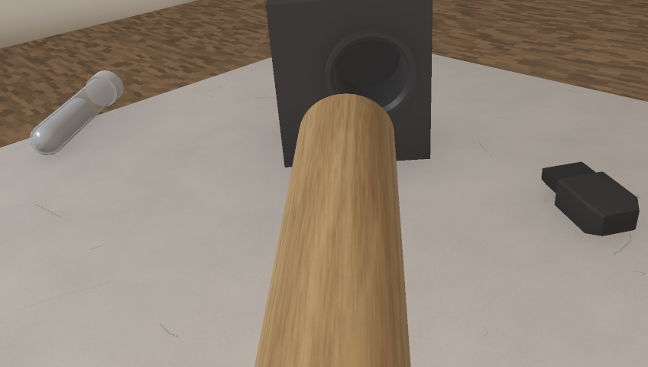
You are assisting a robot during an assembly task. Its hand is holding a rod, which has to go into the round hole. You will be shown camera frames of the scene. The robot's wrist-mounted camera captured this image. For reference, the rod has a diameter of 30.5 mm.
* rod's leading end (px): (346, 136)
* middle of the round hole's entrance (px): (370, 77)
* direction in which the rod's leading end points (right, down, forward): [0.07, -0.56, 0.82]
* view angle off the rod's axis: 31 degrees
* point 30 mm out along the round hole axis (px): (374, 101)
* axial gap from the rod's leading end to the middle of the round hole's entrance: 90.2 mm
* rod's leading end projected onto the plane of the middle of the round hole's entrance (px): (342, 51)
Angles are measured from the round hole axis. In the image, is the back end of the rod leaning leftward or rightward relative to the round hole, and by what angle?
Leftward, 4°
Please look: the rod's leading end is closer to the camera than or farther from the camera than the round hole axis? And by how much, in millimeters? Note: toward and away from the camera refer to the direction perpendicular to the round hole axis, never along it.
closer, 13.9 mm
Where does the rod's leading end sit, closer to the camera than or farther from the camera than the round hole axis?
closer
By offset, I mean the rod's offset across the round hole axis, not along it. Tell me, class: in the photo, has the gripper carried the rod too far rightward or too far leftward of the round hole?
It has carried it too far leftward.
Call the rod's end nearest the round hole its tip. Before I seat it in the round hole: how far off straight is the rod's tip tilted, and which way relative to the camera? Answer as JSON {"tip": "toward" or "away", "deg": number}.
{"tip": "toward", "deg": 5}
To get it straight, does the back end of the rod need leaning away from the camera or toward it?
Toward the camera
